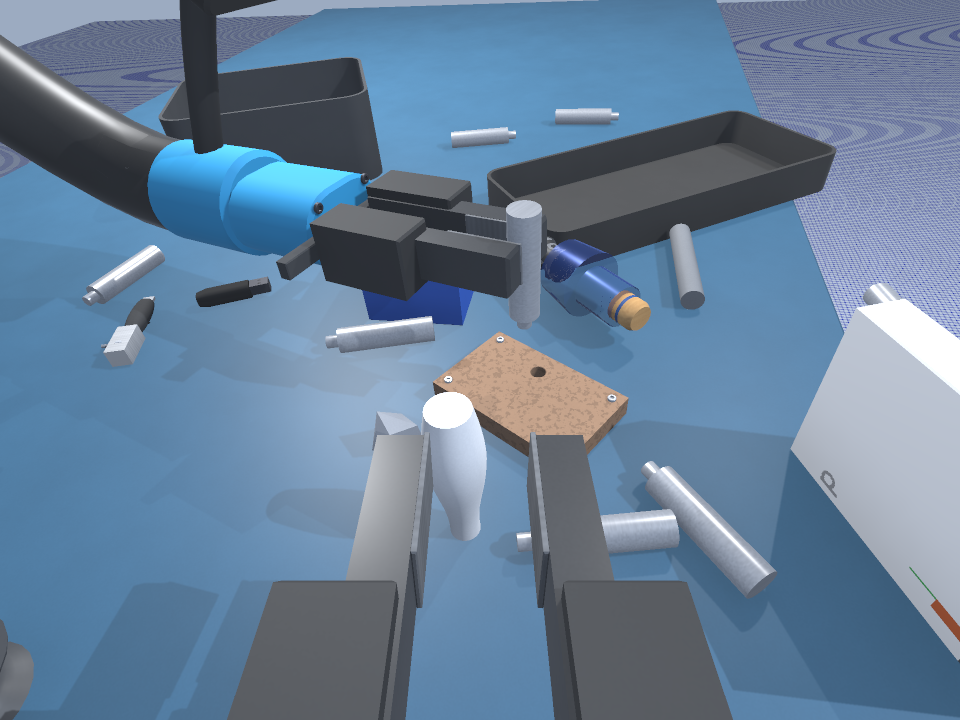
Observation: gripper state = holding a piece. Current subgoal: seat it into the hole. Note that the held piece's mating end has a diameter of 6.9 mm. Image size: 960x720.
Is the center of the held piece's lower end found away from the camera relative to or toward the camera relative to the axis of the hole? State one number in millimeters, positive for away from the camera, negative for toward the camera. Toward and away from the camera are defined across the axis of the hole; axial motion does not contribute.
1.4
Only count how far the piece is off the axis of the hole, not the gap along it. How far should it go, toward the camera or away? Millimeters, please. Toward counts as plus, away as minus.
+1.4 mm
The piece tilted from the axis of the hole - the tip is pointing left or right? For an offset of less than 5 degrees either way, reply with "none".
none
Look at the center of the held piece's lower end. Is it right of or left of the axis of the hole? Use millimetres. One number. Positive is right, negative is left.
-6.3
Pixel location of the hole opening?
[538, 371]
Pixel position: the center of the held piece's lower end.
[524, 324]
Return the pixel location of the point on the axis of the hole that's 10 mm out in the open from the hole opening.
[538, 356]
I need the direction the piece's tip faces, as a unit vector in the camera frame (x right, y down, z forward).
[0.06, 0.72, 0.69]
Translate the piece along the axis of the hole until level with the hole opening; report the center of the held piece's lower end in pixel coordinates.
[525, 369]
